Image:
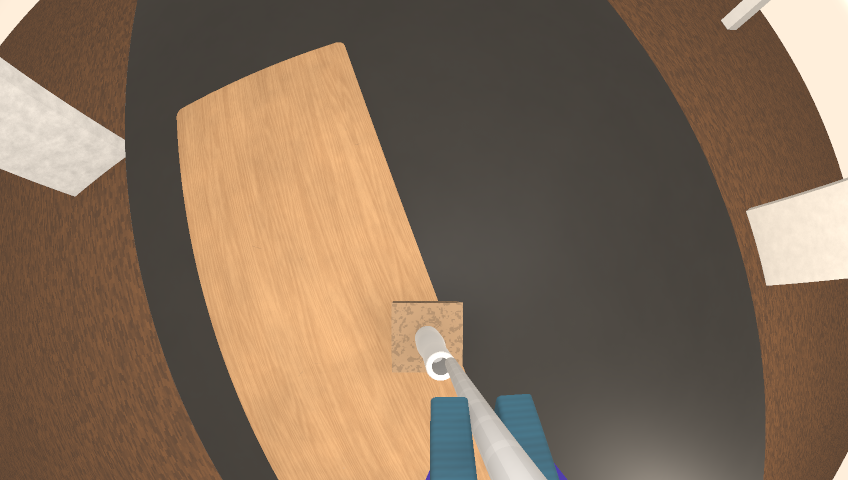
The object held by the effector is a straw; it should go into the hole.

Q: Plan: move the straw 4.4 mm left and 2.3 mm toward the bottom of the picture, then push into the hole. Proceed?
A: No. Swing the straw's back end 4° right and 6° toward the bottom of the picture, pivoting on its tip. Then make that move, and guide it straight in.
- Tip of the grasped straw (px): (450, 362)
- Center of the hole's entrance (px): (441, 366)
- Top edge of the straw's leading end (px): (450, 357)
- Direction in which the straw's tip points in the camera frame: [0.01, 0.25, 0.97]
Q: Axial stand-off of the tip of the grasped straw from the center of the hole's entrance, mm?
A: Unclear from nearly end-on: about 0 to 12 mm. A side view would help.
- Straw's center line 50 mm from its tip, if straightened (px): (470, 393)
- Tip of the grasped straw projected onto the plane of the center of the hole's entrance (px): (450, 361)
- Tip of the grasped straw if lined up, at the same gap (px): (441, 367)
